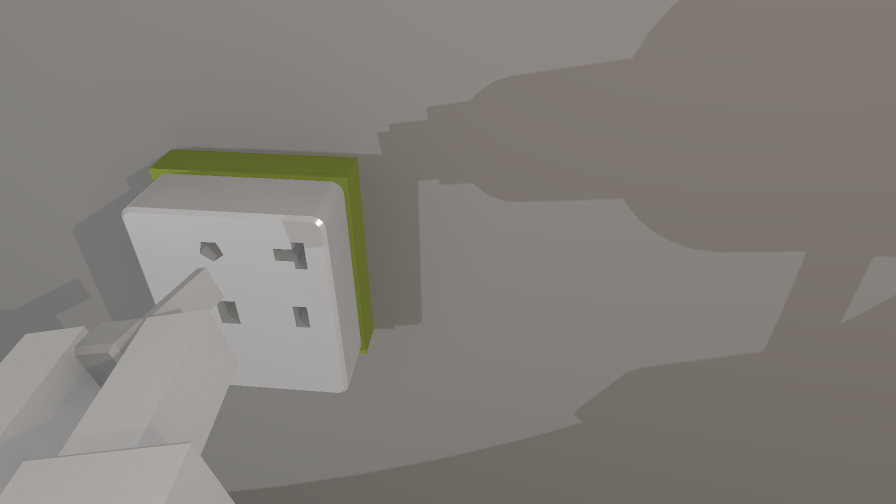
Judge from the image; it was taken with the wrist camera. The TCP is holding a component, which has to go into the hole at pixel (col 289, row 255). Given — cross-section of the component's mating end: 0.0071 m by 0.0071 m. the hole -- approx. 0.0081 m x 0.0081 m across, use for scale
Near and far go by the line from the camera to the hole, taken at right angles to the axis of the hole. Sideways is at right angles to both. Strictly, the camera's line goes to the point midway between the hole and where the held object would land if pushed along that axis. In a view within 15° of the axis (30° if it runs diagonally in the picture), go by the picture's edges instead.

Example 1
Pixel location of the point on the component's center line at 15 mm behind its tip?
(148, 333)

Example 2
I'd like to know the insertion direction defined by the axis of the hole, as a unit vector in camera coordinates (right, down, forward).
[0.09, -0.57, 0.82]

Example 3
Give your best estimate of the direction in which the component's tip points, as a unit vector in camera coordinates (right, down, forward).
[0.26, -0.53, 0.81]

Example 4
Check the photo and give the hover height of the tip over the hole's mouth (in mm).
29

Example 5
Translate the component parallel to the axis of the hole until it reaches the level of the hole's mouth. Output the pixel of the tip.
(255, 210)

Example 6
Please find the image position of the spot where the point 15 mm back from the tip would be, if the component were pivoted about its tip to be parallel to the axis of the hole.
(163, 337)

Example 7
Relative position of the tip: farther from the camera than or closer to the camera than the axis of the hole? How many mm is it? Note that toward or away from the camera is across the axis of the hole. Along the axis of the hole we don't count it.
7 mm closer

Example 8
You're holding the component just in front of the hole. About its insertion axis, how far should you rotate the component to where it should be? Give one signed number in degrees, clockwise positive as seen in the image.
+19°

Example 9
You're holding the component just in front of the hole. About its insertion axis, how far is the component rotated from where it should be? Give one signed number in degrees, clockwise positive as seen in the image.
-19°
